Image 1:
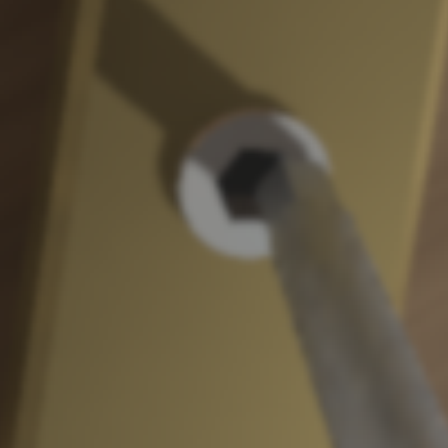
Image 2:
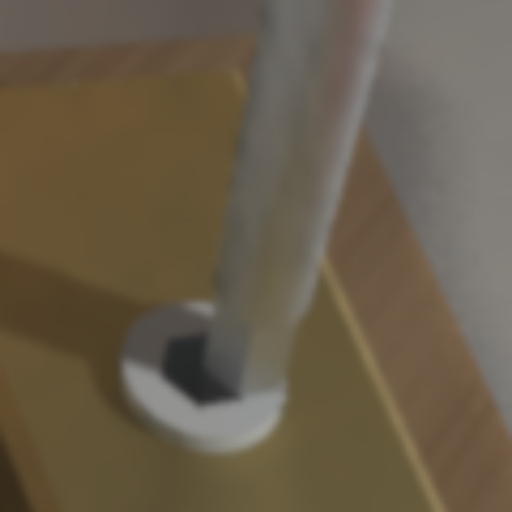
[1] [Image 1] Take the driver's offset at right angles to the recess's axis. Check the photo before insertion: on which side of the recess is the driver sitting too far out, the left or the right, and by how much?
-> The right, 3.2 mm
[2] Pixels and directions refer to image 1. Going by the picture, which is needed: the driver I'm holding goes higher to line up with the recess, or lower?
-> higher
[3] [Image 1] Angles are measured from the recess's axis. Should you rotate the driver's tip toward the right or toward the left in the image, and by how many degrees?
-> Toward the left, 4°
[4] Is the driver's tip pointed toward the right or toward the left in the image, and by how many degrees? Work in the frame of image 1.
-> Toward the right, 4°
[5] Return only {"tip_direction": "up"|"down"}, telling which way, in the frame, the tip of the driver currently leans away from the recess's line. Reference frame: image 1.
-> {"tip_direction": "up"}
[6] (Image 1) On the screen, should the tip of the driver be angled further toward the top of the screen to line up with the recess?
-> No
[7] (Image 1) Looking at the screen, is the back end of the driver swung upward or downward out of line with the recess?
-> downward
